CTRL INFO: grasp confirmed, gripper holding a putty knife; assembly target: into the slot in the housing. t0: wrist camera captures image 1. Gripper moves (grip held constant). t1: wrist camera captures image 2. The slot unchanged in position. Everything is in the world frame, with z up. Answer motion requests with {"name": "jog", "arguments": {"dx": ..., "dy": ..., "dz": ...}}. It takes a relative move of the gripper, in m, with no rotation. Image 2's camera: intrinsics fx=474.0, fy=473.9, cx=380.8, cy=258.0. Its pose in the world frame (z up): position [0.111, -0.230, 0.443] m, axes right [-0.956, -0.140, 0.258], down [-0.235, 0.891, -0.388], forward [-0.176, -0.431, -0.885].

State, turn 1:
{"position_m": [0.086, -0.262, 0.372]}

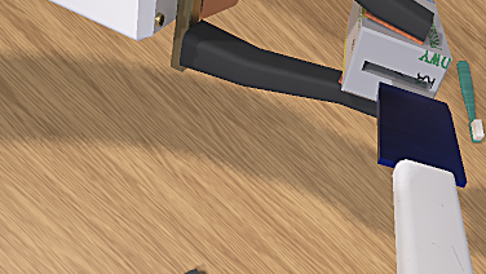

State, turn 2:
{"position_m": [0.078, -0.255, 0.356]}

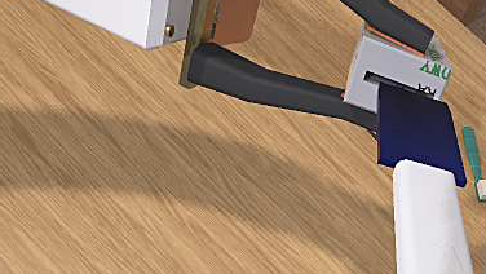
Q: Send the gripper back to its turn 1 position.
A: {"name": "jog", "arguments": {"dx": 0.008, "dy": -0.007, "dz": 0.016}}
